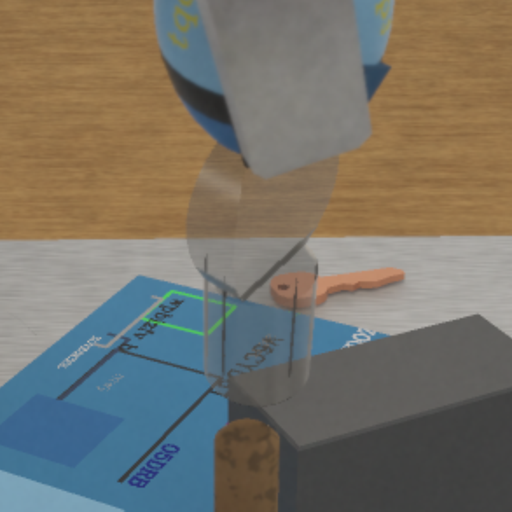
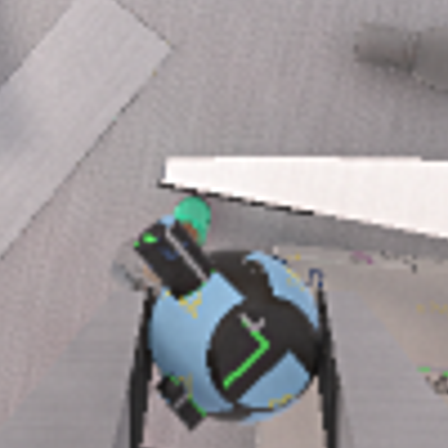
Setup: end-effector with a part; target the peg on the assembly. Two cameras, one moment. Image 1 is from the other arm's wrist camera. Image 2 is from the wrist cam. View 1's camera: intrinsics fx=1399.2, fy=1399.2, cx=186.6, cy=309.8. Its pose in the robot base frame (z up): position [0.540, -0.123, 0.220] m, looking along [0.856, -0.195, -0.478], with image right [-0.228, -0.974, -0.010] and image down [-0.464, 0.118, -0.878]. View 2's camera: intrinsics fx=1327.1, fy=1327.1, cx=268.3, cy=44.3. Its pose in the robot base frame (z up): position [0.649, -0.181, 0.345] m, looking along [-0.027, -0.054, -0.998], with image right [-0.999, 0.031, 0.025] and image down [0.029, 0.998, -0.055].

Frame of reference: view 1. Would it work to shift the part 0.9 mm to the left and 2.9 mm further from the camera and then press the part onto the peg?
Not yet. That move goes the wrong way. Tilt the part's back end 17° further from the camera, pivoting on its leading end. Shift the part 0.9 mm to the left and 2.9 mm nearer to the camera. Then slide it straight on.
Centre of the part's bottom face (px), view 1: (256, 367)
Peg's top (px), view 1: (247, 431)
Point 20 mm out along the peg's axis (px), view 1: (249, 264)
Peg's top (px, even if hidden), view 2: (165, 276)
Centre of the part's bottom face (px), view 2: (146, 271)
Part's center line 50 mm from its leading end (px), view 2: (247, 342)
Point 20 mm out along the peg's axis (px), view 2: (158, 293)
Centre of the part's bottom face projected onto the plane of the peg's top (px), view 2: (149, 266)
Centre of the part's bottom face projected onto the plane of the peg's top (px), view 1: (255, 416)
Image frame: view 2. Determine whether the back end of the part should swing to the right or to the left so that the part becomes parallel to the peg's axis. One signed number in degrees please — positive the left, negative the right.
+17
